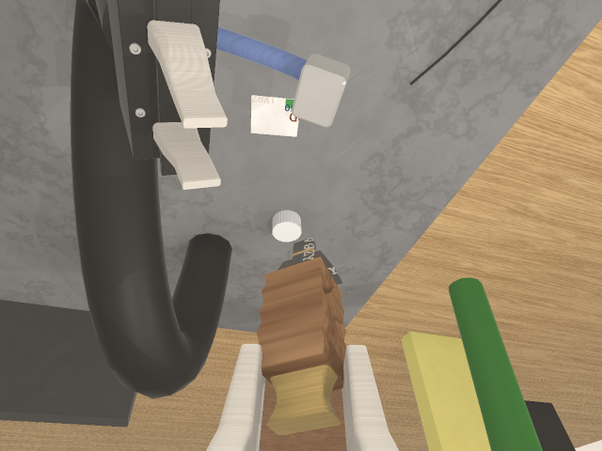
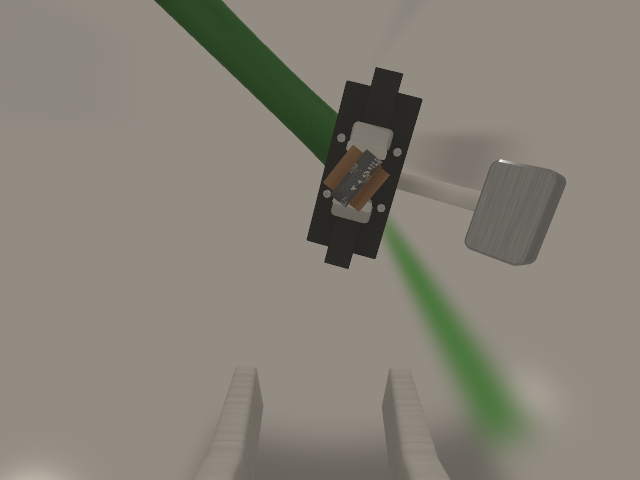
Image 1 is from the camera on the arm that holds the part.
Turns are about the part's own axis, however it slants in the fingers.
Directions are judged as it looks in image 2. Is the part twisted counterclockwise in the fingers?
No

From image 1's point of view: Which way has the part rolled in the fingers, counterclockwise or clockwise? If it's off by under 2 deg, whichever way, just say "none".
Counterclockwise

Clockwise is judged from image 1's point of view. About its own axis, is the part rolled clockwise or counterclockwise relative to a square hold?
Counterclockwise

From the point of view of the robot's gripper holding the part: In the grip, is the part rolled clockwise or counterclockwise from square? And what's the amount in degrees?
Counterclockwise, 24 deg
